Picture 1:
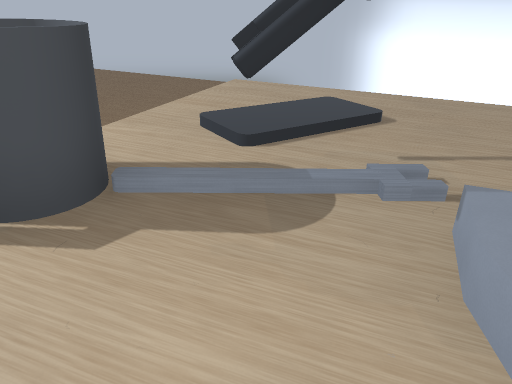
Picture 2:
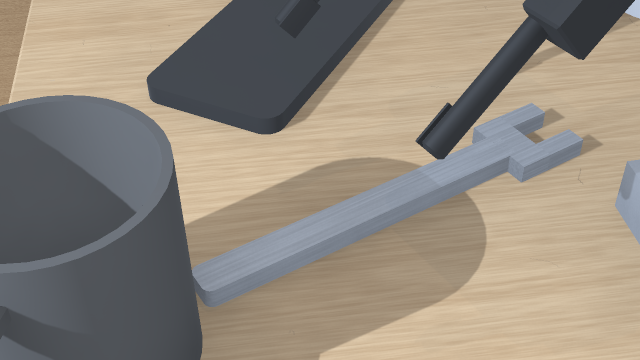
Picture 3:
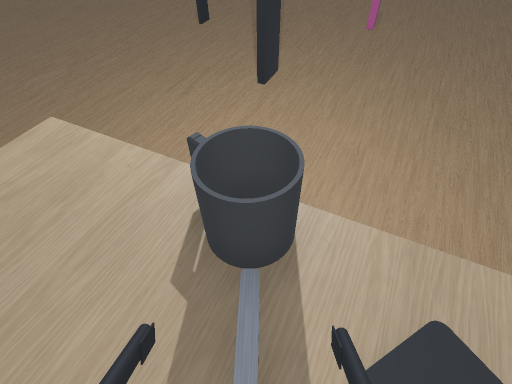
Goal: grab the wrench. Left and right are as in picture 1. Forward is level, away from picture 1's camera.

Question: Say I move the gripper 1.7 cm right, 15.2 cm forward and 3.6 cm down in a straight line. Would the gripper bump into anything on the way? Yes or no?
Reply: No
